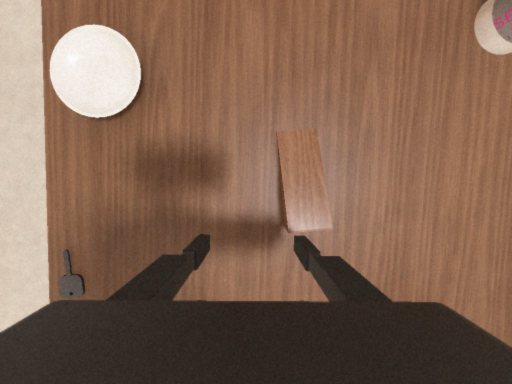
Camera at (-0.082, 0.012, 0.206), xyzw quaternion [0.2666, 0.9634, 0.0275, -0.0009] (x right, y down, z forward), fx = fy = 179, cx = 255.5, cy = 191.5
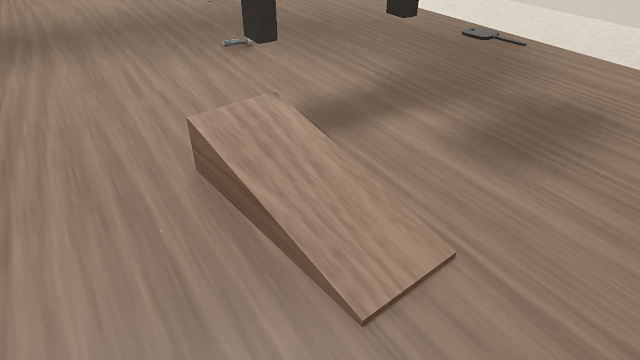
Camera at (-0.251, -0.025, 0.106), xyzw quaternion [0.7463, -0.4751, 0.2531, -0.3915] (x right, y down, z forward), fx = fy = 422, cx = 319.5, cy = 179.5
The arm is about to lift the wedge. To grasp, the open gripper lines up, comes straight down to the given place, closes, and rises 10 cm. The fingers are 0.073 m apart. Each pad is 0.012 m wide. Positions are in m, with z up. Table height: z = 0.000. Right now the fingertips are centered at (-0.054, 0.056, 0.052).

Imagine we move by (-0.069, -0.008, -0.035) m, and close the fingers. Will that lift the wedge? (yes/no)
yes
